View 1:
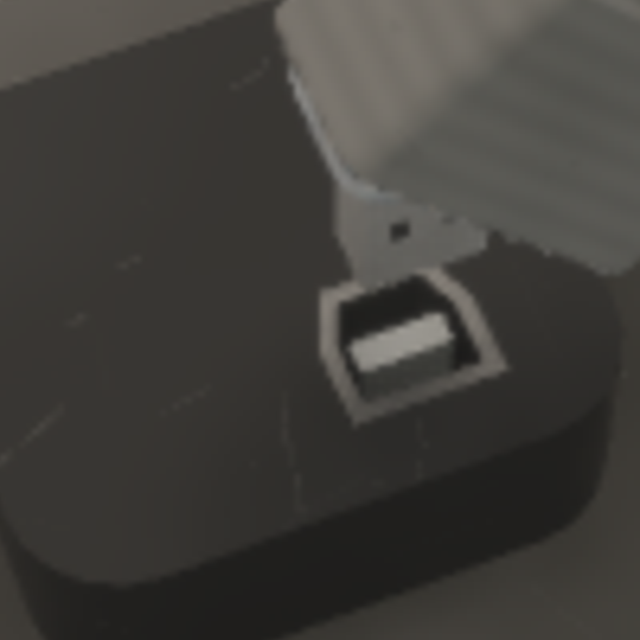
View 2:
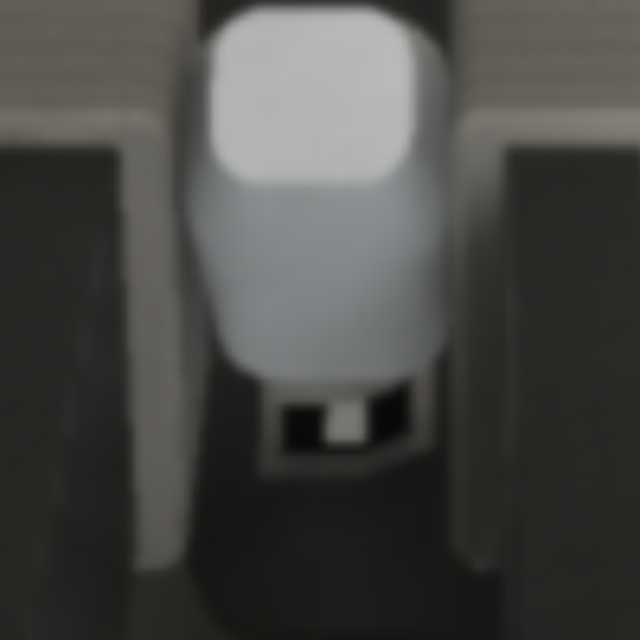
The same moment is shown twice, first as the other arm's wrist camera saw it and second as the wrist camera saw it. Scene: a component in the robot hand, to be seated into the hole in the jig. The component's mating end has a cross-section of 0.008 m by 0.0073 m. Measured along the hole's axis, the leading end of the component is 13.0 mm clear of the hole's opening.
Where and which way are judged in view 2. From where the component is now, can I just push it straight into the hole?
Yes. It's lined up and straight, so push it straight in.
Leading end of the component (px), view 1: [402, 225]
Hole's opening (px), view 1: [401, 335]
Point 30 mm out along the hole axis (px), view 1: [404, 56]
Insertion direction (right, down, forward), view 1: [0.02, 0.43, 0.90]
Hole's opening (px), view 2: [346, 383]
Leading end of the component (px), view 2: [341, 330]
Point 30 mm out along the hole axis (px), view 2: [334, 251]
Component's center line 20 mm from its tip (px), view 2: [329, 235]
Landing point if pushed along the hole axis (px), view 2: [346, 383]
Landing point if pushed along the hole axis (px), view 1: [401, 335]
